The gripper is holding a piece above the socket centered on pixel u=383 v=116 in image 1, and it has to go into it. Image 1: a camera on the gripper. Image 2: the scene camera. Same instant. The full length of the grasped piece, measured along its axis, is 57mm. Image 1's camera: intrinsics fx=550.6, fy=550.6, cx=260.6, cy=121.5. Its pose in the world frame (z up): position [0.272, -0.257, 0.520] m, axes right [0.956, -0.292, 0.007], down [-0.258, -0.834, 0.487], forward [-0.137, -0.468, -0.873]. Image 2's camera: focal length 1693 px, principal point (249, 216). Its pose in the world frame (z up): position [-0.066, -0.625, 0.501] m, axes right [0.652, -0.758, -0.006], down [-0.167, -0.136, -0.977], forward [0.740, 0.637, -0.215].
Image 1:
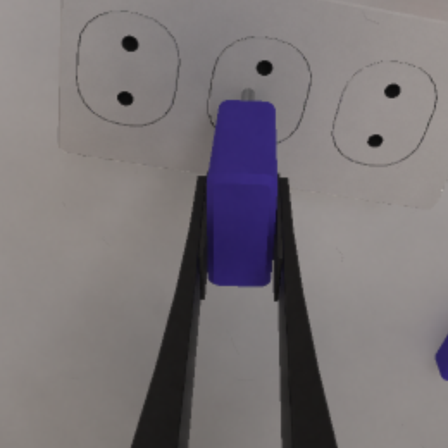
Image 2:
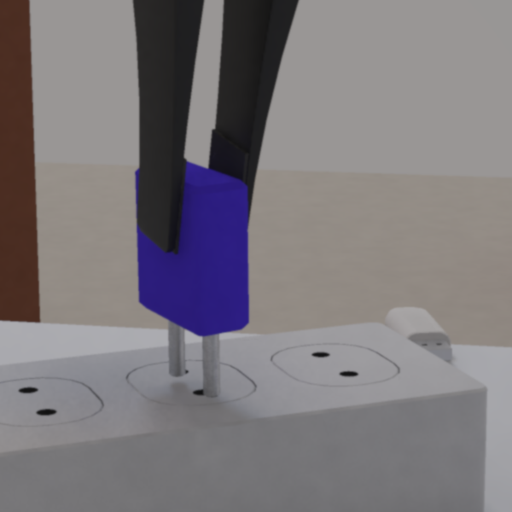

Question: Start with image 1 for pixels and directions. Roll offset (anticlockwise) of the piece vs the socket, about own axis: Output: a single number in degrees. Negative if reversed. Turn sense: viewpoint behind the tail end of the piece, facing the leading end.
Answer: 9
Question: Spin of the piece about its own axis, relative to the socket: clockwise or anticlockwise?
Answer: anticlockwise
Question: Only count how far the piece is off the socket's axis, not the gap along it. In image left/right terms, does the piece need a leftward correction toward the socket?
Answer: No
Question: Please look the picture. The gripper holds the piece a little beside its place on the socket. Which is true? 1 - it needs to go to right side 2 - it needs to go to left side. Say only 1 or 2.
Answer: 1
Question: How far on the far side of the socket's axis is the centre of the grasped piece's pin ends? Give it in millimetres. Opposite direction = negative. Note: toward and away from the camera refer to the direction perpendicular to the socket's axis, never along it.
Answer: -9.6
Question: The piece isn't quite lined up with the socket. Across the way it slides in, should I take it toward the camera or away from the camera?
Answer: away
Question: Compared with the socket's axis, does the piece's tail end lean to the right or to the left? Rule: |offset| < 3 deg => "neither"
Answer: neither
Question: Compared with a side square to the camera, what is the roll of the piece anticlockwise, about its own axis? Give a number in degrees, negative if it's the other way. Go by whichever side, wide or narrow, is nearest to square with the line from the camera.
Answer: 1
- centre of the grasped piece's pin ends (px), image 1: (247, 119)
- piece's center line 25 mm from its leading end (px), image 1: (245, 163)
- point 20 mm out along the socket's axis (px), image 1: (397, 148)
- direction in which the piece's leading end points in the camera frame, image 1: [0.01, -0.50, 0.87]
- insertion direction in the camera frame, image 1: [-0.01, -0.49, 0.87]
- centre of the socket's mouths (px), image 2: (334, 364)
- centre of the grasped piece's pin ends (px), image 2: (194, 384)
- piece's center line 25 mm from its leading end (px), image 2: (192, 292)
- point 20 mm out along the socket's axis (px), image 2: (334, 293)
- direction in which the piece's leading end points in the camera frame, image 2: [0.01, 0.97, 0.23]
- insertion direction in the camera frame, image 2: [0.01, 0.98, 0.22]
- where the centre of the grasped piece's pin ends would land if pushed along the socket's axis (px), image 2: (194, 392)
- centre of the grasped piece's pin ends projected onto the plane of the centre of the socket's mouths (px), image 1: (247, 116)
